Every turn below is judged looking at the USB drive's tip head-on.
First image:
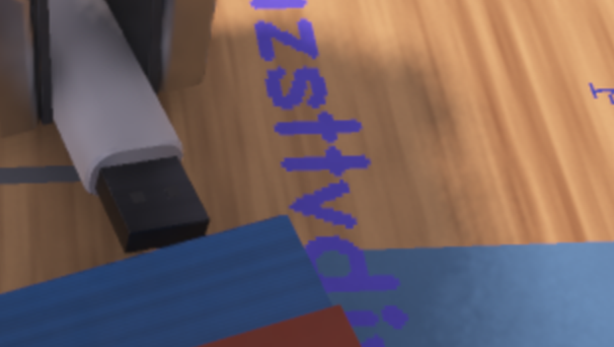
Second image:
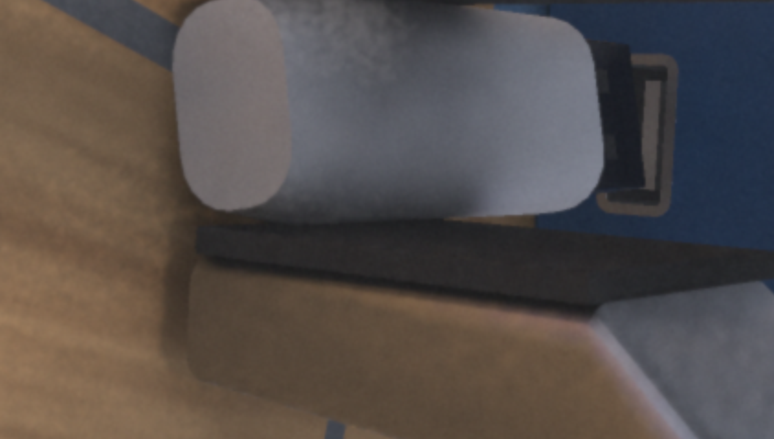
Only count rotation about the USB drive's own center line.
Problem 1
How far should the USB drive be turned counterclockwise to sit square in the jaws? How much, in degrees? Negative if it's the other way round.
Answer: 10.4
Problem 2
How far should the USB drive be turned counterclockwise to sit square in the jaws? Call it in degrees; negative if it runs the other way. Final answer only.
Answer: 10.4
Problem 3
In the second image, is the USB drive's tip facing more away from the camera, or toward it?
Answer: Away
